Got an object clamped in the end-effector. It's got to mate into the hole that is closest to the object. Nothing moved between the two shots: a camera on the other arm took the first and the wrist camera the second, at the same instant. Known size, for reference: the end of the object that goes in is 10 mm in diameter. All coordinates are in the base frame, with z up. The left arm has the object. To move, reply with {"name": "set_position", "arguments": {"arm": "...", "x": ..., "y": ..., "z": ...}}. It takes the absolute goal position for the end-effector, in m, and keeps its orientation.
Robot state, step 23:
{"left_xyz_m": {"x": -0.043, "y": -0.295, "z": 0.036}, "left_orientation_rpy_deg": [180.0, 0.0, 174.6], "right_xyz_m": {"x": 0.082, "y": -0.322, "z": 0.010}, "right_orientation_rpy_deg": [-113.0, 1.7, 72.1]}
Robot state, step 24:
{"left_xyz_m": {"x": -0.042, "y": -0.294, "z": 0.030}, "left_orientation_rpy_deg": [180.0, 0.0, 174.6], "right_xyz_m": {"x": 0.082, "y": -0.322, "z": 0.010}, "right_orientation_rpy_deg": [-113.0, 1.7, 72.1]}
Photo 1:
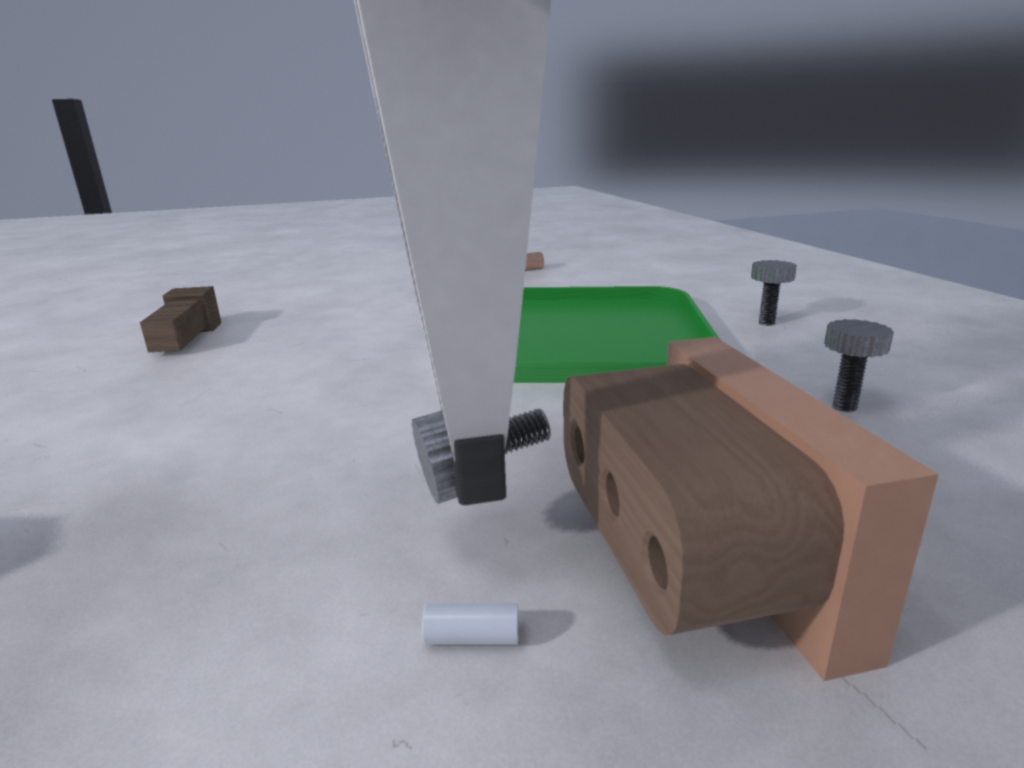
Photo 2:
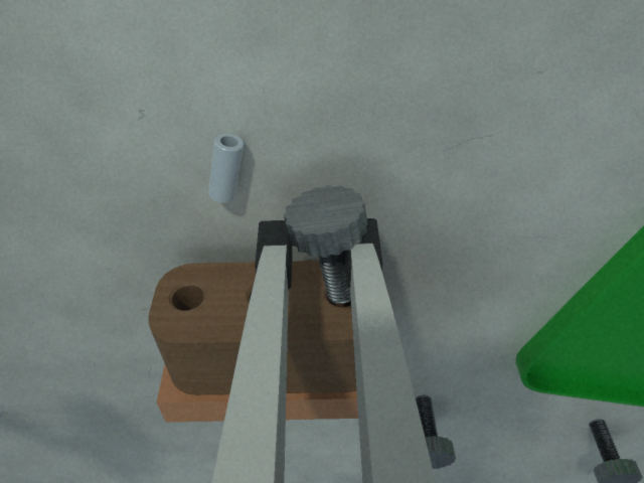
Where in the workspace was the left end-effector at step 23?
{"x": -0.043, "y": -0.295, "z": 0.036}
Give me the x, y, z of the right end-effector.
{"x": 0.082, "y": -0.322, "z": 0.010}
